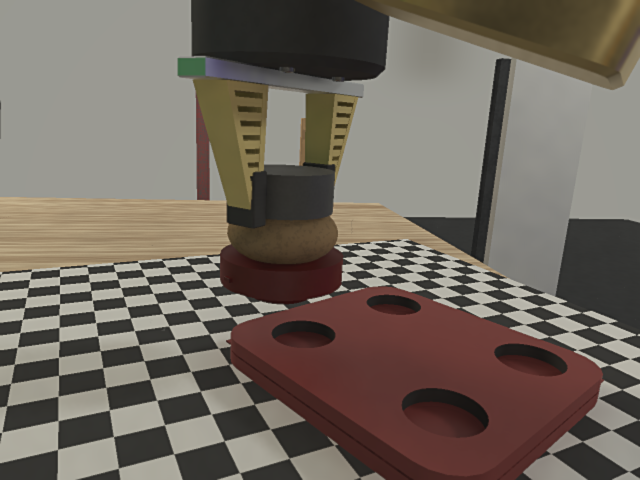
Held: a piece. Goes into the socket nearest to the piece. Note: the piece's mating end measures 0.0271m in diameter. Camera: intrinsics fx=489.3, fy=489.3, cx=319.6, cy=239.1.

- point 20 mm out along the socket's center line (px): (305, 289)
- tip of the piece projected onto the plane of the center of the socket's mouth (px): (279, 333)
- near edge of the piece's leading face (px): (279, 304)
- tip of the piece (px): (281, 293)
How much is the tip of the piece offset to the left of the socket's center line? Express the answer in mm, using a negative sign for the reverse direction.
10.3
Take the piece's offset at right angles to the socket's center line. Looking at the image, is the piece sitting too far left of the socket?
Yes
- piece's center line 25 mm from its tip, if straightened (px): (283, 235)
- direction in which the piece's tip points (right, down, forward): [-0.05, 0.97, 0.24]
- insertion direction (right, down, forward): [-0.05, 0.97, 0.24]
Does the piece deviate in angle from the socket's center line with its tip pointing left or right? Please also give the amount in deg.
0°
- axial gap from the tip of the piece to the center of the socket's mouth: 18.4 mm
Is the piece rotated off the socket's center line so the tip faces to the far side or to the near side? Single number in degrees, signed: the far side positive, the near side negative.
0
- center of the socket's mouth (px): (303, 333)
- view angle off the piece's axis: 70°
